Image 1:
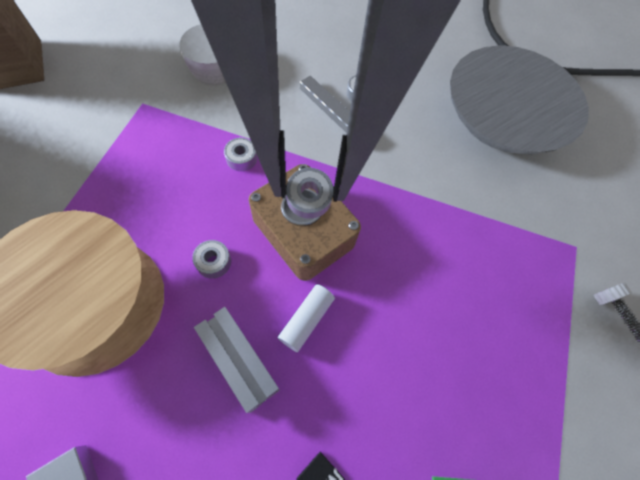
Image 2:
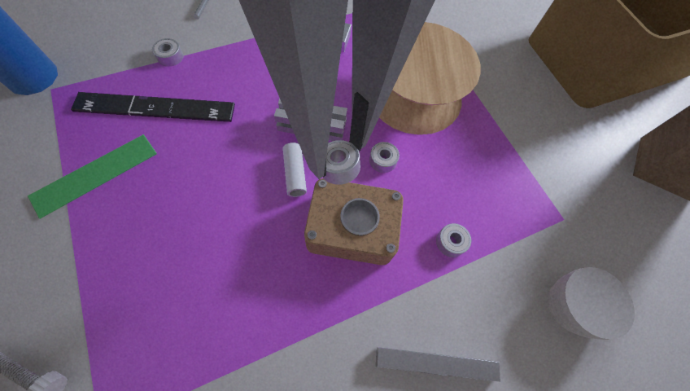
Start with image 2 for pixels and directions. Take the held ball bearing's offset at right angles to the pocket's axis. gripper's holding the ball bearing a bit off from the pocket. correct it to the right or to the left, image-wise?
to the right
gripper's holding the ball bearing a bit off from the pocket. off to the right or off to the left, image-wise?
to the left
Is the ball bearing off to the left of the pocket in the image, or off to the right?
It's off to the left.
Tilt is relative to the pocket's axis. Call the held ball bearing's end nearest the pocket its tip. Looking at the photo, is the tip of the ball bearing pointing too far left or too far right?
It's pointing too far right.
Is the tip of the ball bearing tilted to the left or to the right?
The tip is tilted to the right.
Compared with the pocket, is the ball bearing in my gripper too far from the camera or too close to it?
It's too far from the camera.
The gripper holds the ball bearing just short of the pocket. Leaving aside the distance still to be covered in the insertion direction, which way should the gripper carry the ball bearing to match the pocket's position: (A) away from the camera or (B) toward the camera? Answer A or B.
B
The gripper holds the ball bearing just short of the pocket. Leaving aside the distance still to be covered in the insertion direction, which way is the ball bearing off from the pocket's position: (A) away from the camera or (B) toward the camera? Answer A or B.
A
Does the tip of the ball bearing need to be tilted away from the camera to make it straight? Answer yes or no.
yes
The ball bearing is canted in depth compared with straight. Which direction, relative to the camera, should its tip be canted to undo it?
Away from the camera
